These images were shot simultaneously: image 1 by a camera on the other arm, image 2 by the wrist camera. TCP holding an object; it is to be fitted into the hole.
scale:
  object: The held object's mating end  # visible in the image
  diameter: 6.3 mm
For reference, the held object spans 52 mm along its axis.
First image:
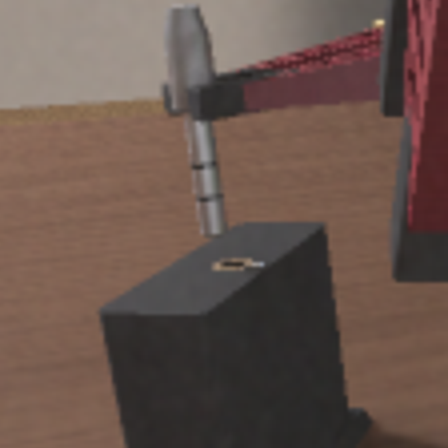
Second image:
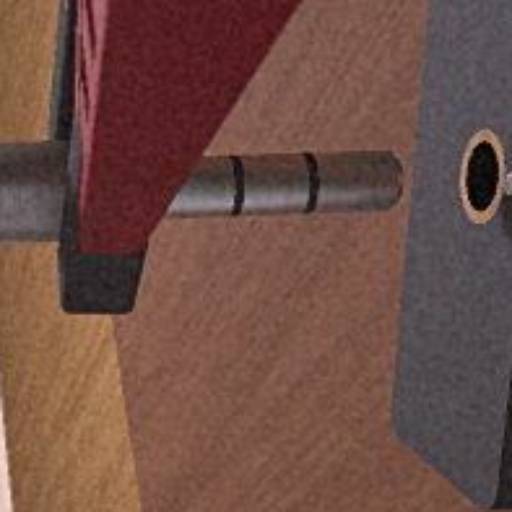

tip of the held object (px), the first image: (214, 234)
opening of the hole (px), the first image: (233, 264)
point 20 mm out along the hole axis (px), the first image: (220, 180)
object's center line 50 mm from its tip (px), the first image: (182, 13)
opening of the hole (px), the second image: (482, 176)
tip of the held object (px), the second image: (395, 180)
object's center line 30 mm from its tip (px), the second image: (105, 190)
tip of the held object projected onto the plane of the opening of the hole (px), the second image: (467, 180)
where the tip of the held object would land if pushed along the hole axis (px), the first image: (219, 265)

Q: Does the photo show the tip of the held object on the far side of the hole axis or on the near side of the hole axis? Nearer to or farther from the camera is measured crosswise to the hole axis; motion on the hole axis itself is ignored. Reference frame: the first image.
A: far side

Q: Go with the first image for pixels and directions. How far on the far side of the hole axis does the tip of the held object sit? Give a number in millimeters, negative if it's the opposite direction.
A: 0.9

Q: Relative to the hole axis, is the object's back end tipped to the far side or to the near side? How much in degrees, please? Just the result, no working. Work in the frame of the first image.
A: near side, 2°

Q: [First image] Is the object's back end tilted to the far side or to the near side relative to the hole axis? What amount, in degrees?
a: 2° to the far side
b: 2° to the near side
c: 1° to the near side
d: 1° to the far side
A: b

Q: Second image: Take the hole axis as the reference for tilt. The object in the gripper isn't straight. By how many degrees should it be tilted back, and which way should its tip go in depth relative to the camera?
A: 2°, tip toward the camera

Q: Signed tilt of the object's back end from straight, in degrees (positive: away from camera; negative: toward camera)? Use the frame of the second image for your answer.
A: -2°
